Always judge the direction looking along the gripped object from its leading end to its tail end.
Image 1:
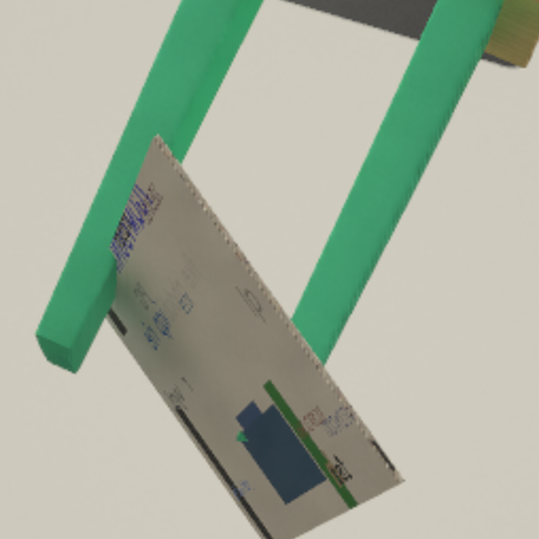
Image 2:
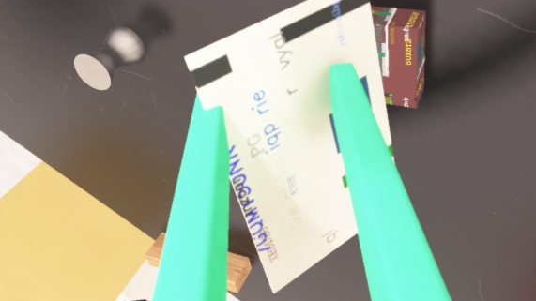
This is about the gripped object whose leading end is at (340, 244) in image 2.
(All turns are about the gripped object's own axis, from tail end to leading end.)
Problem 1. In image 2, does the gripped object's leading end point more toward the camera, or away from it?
away

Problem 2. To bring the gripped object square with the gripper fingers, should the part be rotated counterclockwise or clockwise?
counterclockwise

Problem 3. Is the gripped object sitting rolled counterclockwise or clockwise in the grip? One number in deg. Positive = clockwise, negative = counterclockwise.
29
